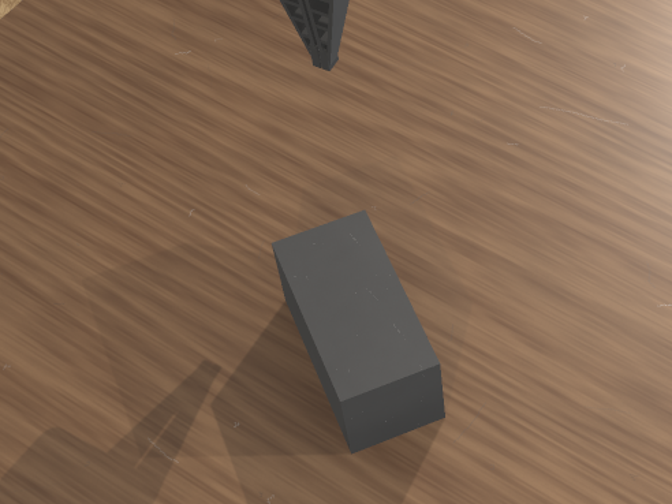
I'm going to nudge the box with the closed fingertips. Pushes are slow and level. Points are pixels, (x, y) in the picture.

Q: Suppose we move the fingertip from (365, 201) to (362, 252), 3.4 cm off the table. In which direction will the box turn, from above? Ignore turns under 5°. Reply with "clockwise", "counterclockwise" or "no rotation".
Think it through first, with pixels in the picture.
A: In the picture, it goes mostly down.
The center of mass is at (358, 330). Projected to the push's height, it's at (356, 320).
The push's line passes through the center of mass.
Pushing down, through the center of mass, slides it with almost no turn.
Answer: no rotation
